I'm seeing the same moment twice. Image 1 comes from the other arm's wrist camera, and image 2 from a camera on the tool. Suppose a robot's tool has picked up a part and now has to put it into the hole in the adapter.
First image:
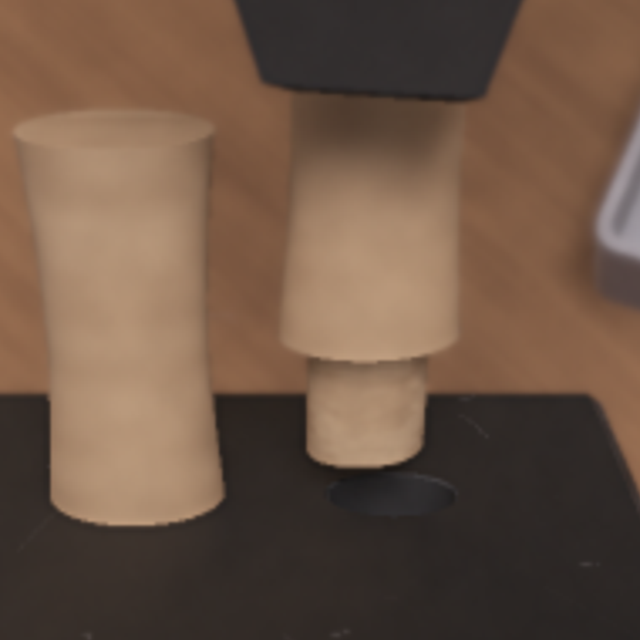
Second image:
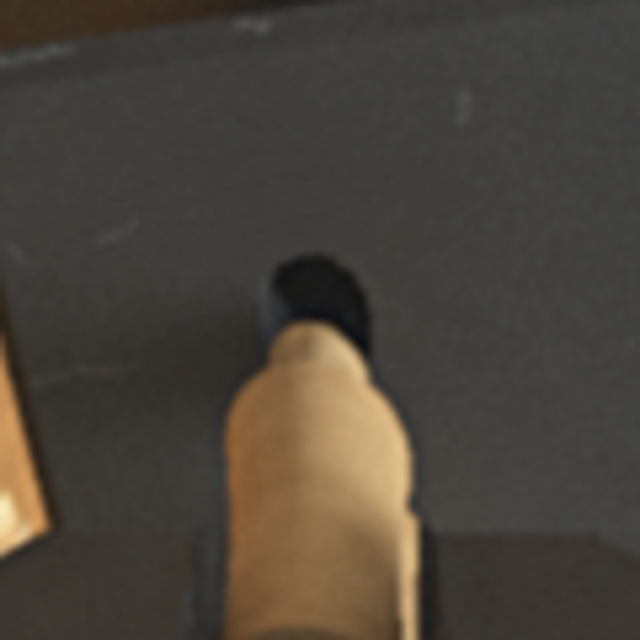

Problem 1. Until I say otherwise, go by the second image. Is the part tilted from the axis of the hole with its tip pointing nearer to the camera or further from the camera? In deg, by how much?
0.2 degrees further
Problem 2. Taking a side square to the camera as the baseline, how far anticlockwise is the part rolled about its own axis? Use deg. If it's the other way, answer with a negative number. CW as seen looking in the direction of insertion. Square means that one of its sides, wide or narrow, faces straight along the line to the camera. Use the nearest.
20.8
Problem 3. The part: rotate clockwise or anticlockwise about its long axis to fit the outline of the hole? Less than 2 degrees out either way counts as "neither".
Clockwise
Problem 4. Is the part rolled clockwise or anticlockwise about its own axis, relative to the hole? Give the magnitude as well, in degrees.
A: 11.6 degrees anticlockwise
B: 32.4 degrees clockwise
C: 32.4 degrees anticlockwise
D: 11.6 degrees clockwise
A
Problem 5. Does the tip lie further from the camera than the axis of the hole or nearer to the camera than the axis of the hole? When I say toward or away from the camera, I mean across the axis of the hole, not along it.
Further
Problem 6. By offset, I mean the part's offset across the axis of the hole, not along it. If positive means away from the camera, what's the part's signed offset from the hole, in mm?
+2 mm
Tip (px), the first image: (364, 449)
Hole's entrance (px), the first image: (391, 493)
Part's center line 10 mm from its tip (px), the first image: (370, 291)
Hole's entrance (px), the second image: (316, 323)
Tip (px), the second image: (319, 382)
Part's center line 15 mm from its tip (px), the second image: (317, 539)
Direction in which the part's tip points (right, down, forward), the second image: [0.02, -0.60, 0.80]
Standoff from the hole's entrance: 3 mm
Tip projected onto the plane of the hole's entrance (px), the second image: (319, 354)
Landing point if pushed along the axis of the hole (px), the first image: (362, 492)
